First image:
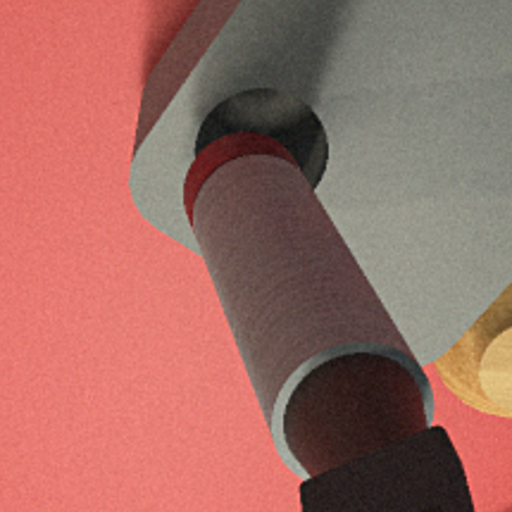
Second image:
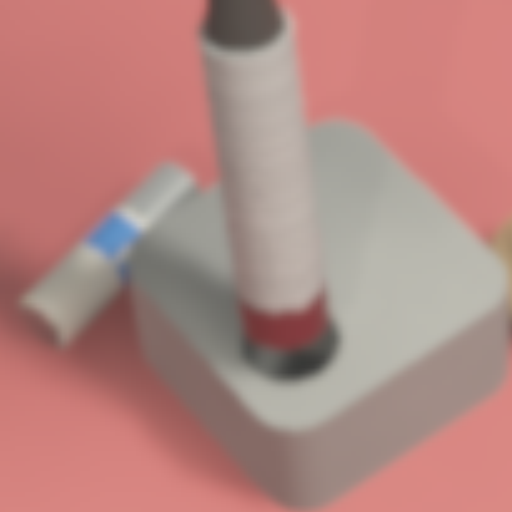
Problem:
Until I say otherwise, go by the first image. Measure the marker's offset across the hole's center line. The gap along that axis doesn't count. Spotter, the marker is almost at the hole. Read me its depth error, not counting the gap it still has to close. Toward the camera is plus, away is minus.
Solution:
-1.0 mm
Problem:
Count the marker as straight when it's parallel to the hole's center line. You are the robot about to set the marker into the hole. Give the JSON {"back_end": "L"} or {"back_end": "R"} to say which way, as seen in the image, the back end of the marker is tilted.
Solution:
{"back_end": "R"}
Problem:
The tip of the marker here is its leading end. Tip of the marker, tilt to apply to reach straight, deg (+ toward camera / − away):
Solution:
5°
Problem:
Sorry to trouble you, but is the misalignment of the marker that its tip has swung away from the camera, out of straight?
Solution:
Yes
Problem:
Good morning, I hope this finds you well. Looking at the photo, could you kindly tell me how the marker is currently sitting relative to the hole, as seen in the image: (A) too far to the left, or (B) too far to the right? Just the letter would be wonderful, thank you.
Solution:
A
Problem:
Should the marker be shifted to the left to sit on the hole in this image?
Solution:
No
